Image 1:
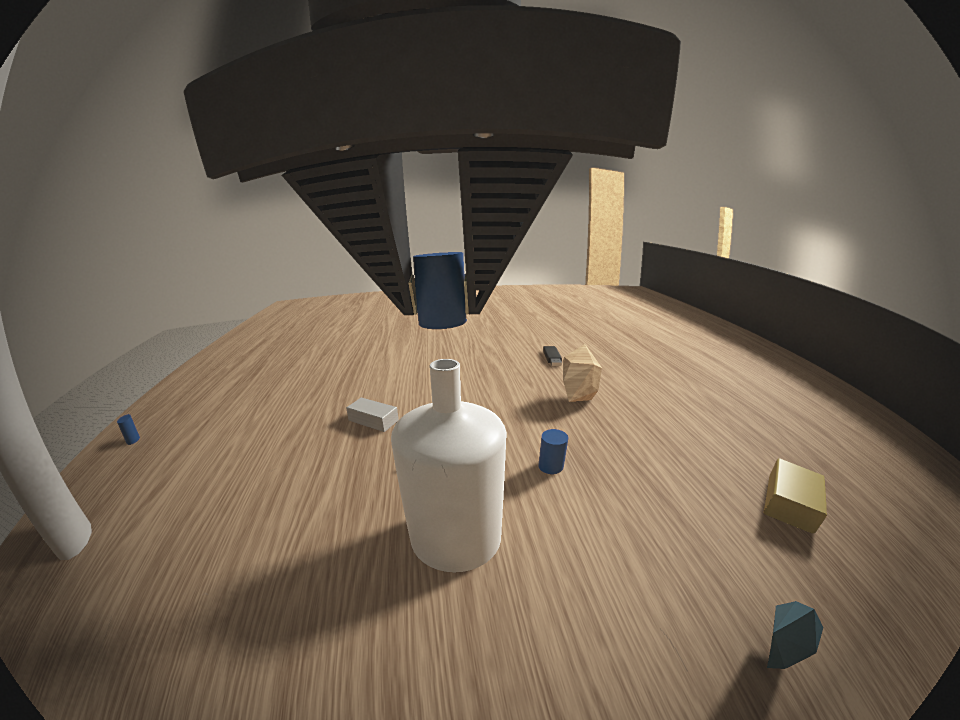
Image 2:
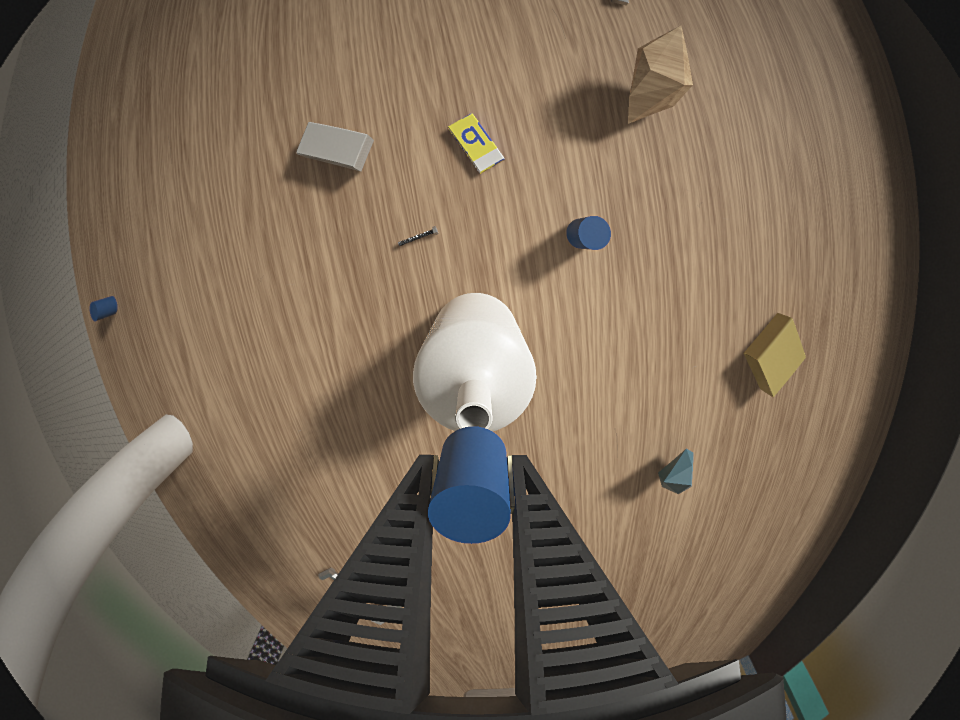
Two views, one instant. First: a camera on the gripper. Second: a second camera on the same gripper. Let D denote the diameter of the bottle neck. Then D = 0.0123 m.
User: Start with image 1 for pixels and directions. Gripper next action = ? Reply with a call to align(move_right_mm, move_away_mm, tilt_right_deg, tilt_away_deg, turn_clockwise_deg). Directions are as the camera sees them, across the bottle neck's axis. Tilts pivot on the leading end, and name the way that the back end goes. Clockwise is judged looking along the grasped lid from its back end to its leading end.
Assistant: align(0.0, 1.6, 2, -2, 0)
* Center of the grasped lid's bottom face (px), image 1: (442, 322)
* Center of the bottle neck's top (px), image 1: (444, 364)
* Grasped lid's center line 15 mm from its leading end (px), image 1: (440, 284)
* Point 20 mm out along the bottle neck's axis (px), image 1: (442, 316)
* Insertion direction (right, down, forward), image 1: [0.01, 0.92, 0.39]
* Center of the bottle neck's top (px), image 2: (473, 419)
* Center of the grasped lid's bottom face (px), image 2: (474, 453)
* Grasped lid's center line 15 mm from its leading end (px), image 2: (471, 485)
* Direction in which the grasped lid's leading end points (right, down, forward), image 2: [0.04, -0.31, 0.95]
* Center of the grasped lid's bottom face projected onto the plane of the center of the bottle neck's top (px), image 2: (474, 423)
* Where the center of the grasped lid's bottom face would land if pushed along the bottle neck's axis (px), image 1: (444, 365)
